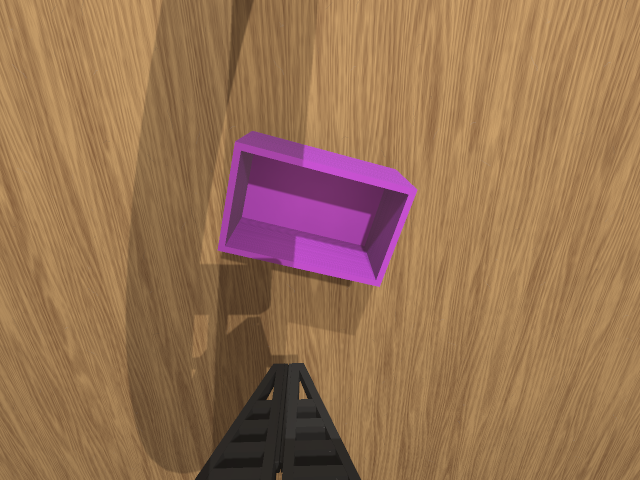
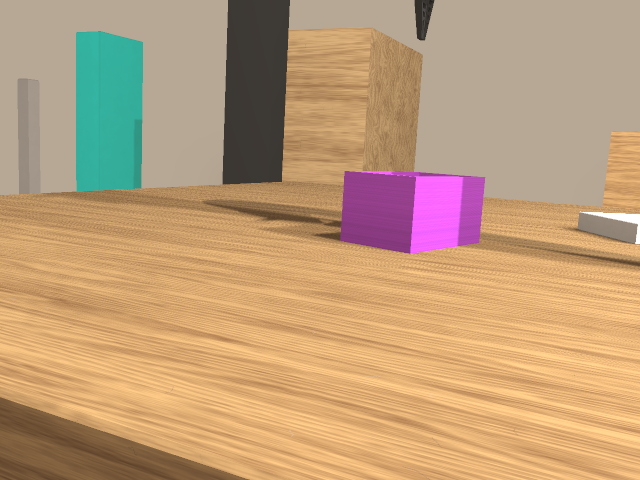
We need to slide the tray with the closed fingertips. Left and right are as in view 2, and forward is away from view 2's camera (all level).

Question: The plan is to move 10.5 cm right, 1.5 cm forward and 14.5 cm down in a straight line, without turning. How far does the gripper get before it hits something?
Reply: All the way
